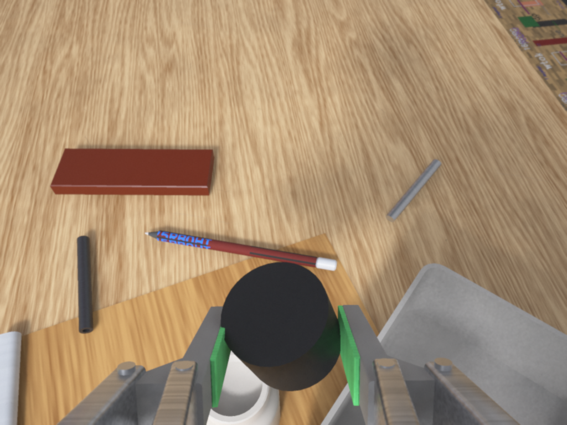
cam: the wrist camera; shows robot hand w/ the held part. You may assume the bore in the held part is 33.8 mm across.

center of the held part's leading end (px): (293, 340)
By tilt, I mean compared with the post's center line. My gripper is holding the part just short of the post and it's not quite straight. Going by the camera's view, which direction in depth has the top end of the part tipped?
Away from the camera
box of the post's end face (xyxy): [197, 349, 267, 422]
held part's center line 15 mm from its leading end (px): (282, 325)
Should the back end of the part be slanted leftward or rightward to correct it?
It should be slanted rightward.
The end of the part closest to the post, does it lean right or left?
It leans right.
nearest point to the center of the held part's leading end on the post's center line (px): (221, 351)
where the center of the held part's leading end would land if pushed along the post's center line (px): (292, 374)
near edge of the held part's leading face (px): (302, 389)
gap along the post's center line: 41.8 mm
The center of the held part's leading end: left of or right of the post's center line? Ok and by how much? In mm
right, 26.7 mm
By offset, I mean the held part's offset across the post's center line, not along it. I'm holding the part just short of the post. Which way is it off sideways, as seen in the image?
Right.
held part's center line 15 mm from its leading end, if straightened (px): (293, 325)
